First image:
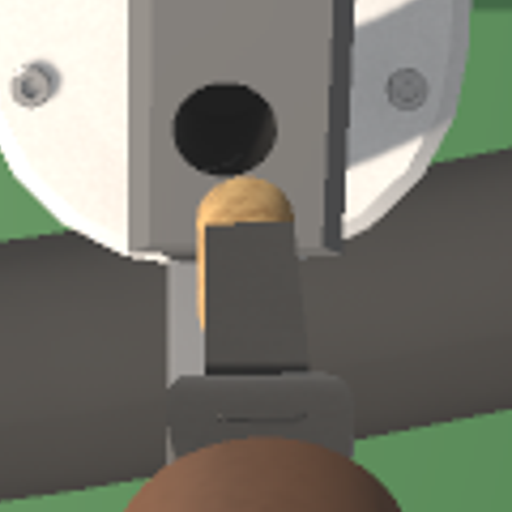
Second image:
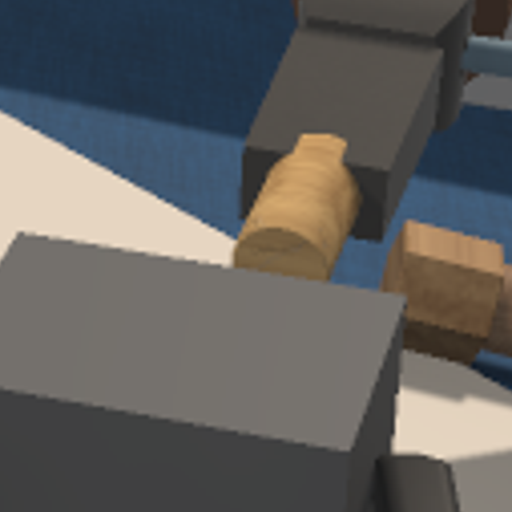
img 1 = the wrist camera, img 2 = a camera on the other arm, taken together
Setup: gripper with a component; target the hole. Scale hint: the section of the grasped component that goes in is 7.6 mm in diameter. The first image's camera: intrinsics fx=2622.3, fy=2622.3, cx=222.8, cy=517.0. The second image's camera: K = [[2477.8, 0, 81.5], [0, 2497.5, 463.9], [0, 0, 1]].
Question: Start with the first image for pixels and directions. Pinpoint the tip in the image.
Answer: (245, 217)
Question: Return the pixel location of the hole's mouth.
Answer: (225, 130)
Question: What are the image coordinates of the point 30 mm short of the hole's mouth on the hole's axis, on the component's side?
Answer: (232, 318)
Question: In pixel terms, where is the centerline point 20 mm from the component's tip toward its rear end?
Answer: (251, 352)
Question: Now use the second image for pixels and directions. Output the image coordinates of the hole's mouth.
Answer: (223, 348)
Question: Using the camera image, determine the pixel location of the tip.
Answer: (279, 269)
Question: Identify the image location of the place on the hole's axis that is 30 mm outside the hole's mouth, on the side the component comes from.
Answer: (318, 143)
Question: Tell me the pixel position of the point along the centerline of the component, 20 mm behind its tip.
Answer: (336, 141)
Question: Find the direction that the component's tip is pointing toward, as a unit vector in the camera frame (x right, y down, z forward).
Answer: [-0.29, 0.58, -0.76]
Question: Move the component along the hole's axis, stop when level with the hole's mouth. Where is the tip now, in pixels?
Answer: (235, 366)
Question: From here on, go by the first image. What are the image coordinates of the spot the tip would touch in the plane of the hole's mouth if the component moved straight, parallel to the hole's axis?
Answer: (241, 140)
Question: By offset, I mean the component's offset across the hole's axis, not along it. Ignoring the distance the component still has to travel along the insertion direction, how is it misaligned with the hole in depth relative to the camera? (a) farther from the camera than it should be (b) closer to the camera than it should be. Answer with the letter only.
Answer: a
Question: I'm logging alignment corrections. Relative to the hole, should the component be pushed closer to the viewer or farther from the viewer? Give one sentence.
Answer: It should be pushed closer to the viewer.
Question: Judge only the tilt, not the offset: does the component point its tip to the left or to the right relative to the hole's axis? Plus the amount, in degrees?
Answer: 0.0°
